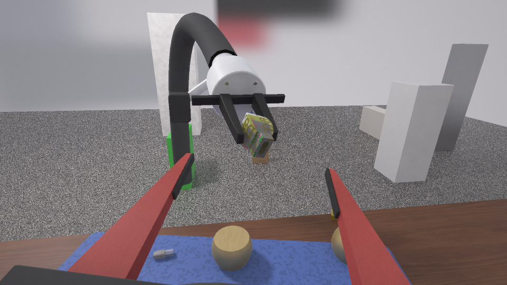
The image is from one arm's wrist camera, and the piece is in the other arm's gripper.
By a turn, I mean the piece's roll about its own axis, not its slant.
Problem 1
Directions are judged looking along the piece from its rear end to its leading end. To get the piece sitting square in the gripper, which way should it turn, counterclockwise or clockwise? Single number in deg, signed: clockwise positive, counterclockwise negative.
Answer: 18
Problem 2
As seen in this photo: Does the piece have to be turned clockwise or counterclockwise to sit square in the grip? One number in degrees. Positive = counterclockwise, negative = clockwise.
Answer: 18
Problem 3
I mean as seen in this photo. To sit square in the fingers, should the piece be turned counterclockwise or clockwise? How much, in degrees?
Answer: 18 degrees counterclockwise
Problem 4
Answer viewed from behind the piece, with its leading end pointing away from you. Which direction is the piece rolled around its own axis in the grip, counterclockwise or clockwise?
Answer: Counterclockwise
